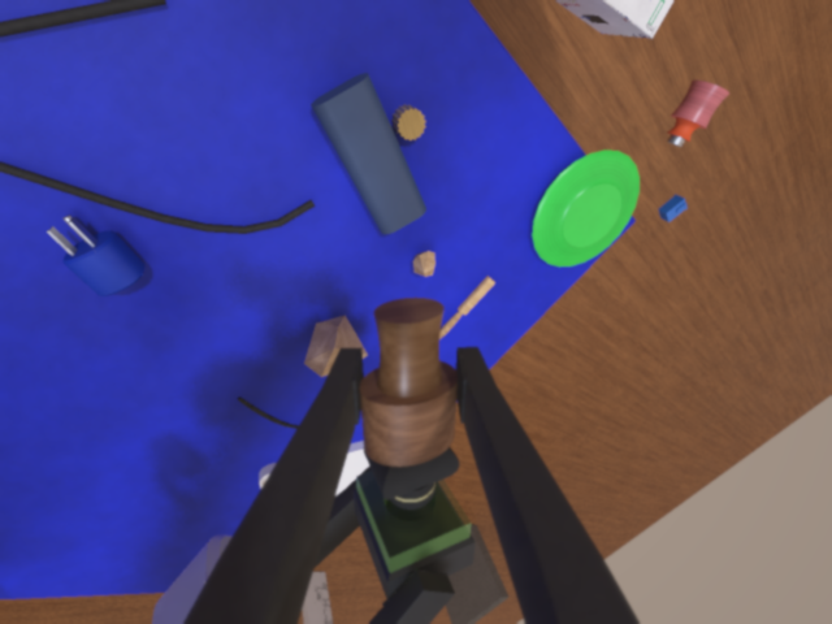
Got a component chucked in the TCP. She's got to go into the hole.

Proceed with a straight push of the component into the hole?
Yes. It's lined up and straight, so push it straight in.
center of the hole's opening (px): (410, 497)
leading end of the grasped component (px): (410, 489)
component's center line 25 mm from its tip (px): (410, 437)
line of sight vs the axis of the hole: 39.1°
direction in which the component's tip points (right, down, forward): [0.00, 0.90, 0.44]
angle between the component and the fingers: 90.0°
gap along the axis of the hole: 4.7 mm
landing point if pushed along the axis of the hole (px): (410, 498)
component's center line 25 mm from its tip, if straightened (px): (410, 437)
